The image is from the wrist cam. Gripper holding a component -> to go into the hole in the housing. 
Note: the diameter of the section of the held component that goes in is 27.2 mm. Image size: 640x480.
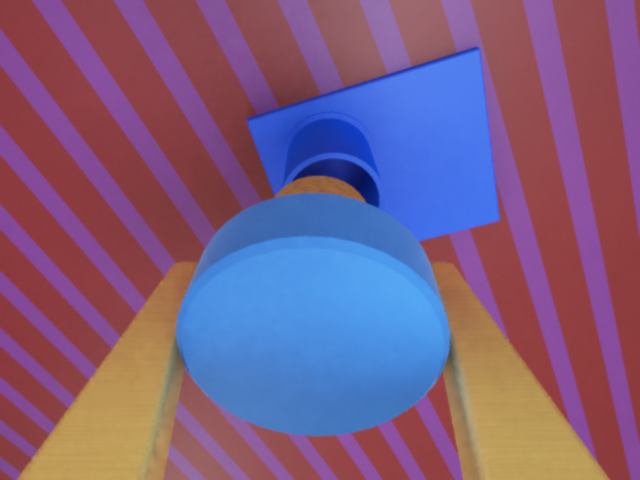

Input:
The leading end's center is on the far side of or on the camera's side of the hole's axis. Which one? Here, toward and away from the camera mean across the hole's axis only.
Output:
Camera's side

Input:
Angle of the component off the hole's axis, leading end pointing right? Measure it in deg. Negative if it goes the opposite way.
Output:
2

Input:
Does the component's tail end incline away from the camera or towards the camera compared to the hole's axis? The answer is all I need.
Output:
Away

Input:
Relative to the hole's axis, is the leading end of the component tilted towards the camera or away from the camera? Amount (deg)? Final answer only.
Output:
Towards, 3°

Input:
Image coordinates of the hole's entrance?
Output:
x=332, y=203

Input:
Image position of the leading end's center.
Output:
x=318, y=223

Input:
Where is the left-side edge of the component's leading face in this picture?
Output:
x=267, y=225

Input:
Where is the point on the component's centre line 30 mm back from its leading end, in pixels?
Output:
x=313, y=324

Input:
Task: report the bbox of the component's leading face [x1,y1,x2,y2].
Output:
[267, 176, 370, 265]

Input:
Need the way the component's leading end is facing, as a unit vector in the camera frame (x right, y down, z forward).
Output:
[0.04, -0.54, 0.84]

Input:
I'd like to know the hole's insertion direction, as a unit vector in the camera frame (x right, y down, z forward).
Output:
[0.00, -0.50, 0.87]

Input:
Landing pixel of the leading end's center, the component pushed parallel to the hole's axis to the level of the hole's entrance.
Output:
x=317, y=157

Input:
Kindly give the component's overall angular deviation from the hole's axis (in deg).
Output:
3°
